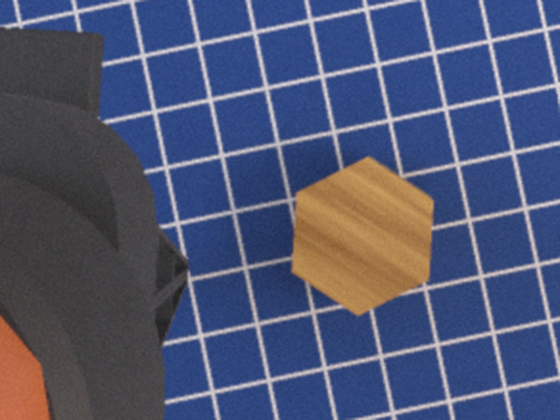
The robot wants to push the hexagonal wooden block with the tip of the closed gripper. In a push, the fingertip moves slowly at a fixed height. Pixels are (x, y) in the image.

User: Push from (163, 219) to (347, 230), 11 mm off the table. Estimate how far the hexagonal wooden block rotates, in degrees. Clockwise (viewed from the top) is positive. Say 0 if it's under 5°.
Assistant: 0
